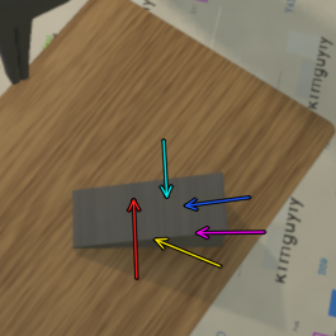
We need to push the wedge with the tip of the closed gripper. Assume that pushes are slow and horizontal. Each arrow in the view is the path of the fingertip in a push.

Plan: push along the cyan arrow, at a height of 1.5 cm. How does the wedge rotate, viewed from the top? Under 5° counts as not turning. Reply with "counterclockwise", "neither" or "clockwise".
neither
